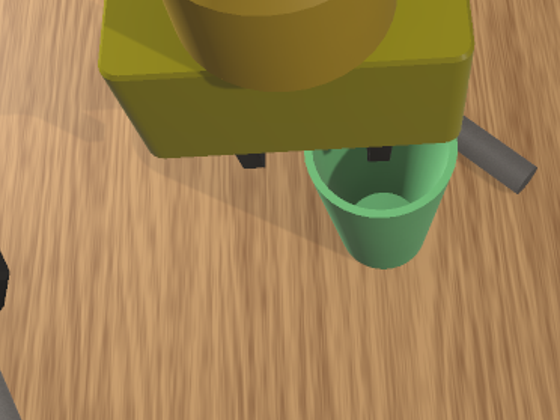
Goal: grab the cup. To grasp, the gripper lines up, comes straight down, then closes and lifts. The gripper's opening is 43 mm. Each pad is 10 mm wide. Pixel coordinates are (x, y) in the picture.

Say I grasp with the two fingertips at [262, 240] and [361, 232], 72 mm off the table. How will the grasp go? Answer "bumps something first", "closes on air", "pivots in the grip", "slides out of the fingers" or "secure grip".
bumps something first
